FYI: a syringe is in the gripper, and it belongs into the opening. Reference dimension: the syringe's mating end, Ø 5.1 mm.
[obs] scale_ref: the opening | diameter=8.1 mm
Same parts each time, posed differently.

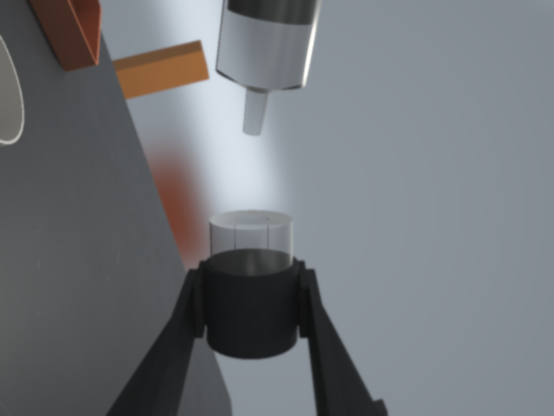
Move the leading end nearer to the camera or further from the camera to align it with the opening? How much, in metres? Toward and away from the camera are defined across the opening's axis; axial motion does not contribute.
Further, 0.0040 m

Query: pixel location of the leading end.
(251,132)

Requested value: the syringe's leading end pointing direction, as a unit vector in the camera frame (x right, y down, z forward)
[-0.16, 0.87, 0.46]

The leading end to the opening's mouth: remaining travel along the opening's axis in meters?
0.0206 m

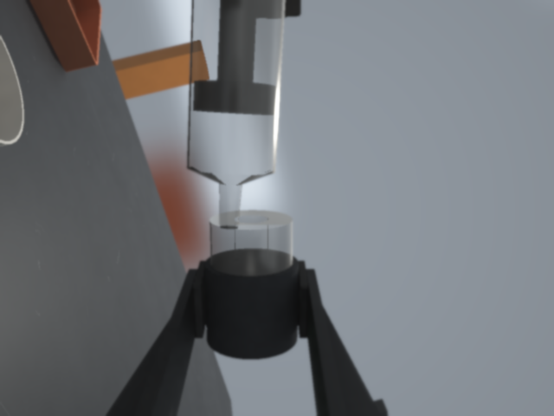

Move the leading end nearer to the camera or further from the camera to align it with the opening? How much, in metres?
Further, 0.0086 m

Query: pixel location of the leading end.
(228,227)

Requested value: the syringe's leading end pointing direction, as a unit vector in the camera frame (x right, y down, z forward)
[-0.05, 0.98, 0.16]

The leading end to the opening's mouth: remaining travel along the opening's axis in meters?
0.0003 m

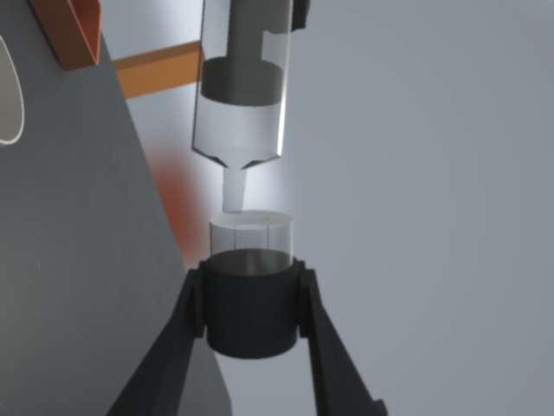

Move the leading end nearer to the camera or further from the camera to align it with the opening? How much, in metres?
Further, 0.0122 m

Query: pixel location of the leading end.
(231,213)

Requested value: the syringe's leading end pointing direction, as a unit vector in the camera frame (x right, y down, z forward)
[-0.07, 1.00, -0.03]

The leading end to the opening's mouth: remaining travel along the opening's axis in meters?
0.0044 m

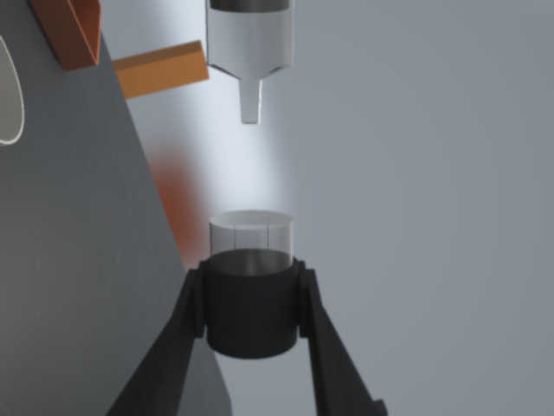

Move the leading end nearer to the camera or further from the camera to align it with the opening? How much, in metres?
0.0000 m

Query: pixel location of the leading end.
(250,123)

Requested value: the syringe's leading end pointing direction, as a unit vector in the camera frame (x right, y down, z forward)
[0.00, 0.97, 0.22]

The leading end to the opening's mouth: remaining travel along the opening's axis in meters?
0.0224 m

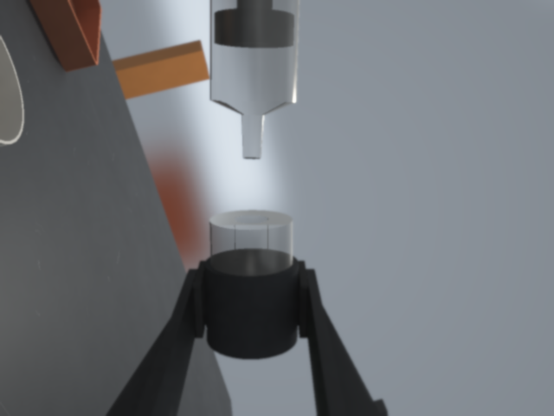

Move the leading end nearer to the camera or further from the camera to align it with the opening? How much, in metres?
Further, 0.0020 m

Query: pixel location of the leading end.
(251,158)

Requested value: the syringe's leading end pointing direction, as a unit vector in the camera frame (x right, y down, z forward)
[-0.02, 0.98, 0.21]

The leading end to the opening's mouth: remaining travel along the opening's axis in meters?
0.0147 m

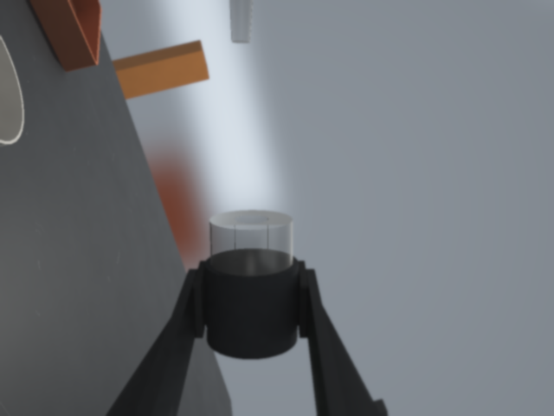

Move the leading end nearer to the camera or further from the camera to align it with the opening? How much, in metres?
Further, 0.0008 m

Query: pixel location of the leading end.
(240,41)

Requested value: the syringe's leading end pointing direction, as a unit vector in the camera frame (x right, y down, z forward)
[-0.02, 0.99, 0.15]

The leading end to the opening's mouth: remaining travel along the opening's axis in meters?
0.0399 m

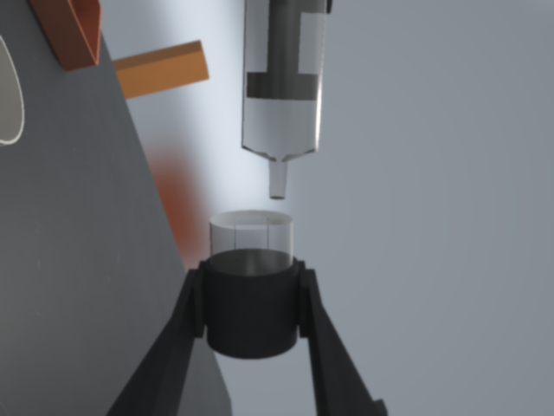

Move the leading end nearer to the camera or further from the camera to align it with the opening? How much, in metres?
Nearer, 0.0104 m

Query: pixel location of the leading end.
(277,198)

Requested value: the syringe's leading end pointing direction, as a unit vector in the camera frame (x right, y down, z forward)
[-0.04, 0.97, 0.24]

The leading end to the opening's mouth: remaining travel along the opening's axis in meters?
0.0030 m

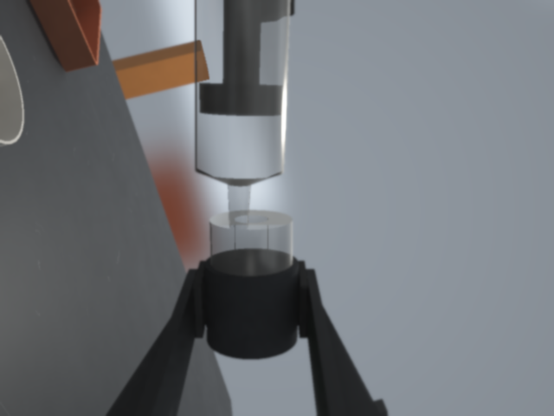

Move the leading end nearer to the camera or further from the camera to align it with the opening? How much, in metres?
Further, 0.0082 m

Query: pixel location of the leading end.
(238,227)

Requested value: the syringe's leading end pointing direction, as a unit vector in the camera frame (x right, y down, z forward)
[-0.03, 0.97, 0.24]

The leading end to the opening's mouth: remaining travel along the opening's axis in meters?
0.0002 m
